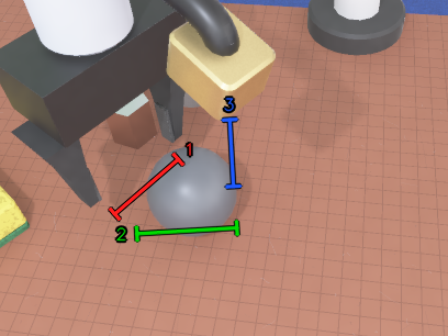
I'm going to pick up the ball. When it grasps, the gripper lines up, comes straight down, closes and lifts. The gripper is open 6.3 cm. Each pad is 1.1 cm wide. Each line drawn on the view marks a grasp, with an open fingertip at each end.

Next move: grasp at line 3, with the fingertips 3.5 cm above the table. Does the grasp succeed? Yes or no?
No
